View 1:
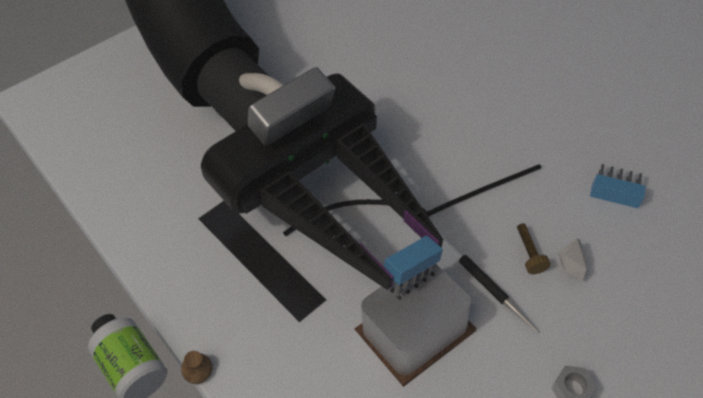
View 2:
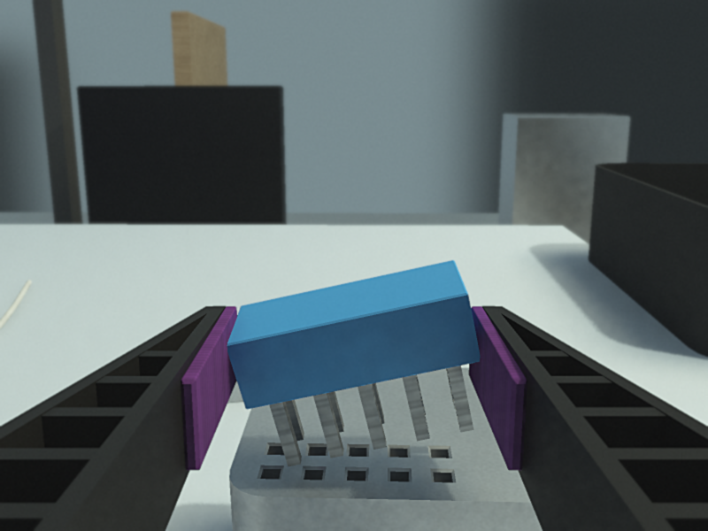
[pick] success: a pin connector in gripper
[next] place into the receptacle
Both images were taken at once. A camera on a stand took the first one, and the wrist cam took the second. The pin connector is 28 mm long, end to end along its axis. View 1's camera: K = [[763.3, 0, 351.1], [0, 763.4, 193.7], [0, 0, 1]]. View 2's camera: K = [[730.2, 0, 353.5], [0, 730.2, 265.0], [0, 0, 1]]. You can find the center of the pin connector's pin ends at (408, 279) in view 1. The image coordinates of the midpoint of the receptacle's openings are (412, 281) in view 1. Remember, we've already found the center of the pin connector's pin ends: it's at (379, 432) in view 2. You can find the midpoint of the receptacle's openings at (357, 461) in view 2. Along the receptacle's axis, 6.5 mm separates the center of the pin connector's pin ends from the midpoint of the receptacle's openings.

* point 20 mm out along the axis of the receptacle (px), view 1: (413, 266)
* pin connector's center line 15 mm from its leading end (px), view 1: (411, 265)
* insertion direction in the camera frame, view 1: [0.05, 0.62, 0.78]
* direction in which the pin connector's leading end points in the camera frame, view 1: [-0.11, 0.74, 0.66]
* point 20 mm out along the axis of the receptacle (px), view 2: (357, 366)
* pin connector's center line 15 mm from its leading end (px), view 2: (361, 362)
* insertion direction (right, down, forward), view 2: [0.00, 0.95, 0.31]
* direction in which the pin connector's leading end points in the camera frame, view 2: [0.22, 0.92, 0.32]
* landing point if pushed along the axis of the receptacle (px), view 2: (378, 462)
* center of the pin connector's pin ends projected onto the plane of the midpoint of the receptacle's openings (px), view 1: (408, 284)

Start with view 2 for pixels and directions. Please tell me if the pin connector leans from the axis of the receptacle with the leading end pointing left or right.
right

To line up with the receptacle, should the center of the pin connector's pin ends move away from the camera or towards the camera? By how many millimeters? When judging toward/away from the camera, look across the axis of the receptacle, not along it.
0 mm

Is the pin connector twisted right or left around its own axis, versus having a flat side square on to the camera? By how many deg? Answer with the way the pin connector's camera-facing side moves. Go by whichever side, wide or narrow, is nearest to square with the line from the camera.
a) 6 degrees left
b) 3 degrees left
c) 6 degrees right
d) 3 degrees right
a

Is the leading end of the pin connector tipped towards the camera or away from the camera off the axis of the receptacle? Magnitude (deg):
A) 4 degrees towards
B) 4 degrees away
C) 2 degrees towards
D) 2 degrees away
D

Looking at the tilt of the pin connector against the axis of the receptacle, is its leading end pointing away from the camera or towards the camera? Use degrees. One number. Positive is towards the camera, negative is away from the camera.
-2

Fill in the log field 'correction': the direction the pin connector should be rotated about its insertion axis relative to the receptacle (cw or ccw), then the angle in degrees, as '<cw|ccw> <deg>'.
cw 2

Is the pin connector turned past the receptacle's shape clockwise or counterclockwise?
counterclockwise

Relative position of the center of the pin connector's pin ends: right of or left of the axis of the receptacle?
right
